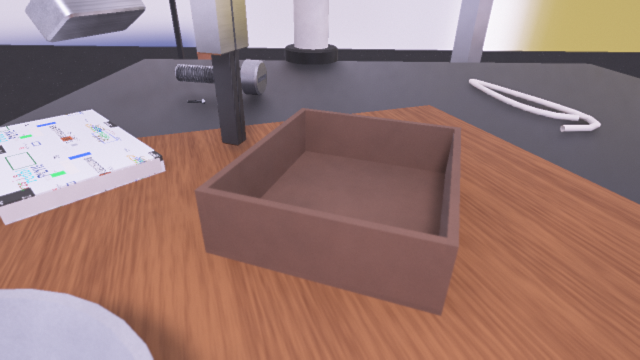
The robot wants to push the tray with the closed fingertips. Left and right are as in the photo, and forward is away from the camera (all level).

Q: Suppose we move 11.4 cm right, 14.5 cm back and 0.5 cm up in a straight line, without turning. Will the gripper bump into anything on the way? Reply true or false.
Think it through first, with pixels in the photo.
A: Path of the gripper's tip: (234, 142) to (450, 281)
Height above the table: 0.9 cm to 1.4 cm
After 4.6 cm, a finger hits the tray at (279, 159).
Answer: true
